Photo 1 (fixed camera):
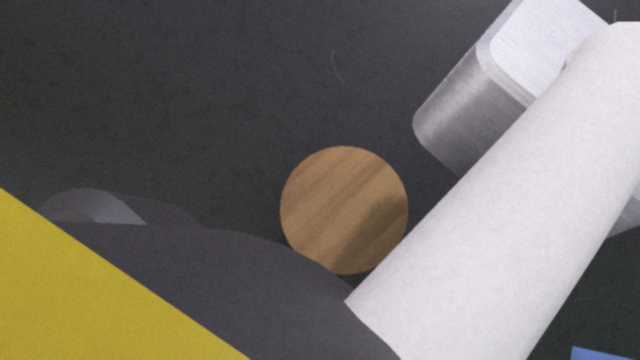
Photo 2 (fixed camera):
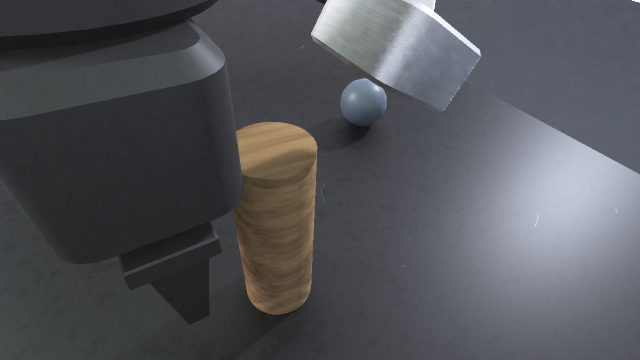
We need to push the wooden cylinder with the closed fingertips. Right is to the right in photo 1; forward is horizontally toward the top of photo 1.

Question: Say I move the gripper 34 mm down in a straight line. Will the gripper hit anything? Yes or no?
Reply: Yes
